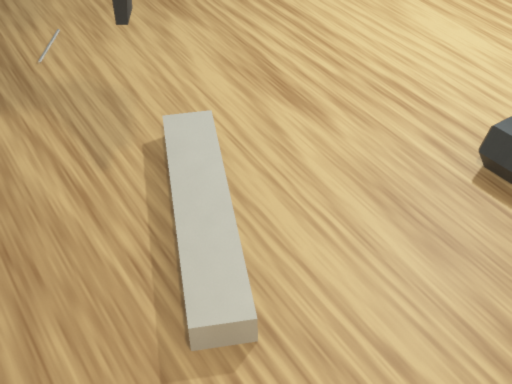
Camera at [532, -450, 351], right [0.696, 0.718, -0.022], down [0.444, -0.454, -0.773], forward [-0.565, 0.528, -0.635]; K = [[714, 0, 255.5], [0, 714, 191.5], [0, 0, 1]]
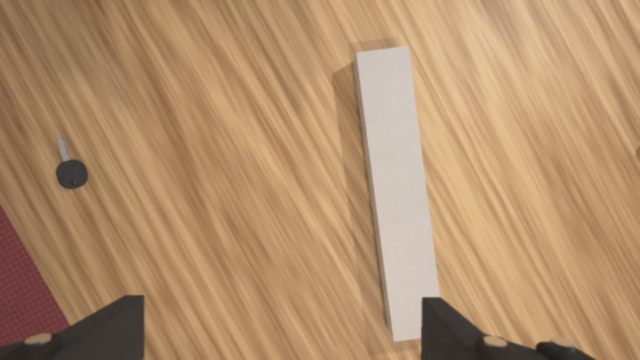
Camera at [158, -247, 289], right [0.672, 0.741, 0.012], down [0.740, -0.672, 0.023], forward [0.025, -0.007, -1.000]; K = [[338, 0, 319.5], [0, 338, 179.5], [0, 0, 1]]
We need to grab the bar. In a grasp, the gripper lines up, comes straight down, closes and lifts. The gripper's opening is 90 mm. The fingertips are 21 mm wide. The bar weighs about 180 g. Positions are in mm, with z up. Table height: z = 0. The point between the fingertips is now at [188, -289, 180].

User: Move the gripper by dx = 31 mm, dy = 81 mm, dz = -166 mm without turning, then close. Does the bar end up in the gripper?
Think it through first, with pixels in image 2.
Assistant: Open fingertips: [347, 194] and [456, 196]
Their height above the table: 14 mm
Way in: clear.
The fingers overlap it by 7 mm from their tips.
Width at the pads: 44 mm
Once gripped, the pads press on it about 5° from head-on.
Weight: about 180 g
Center of mass: [397, 194], 1 mm horizontally from the middle of where it's gripped
The pads can hold that.
Answer: Yes.
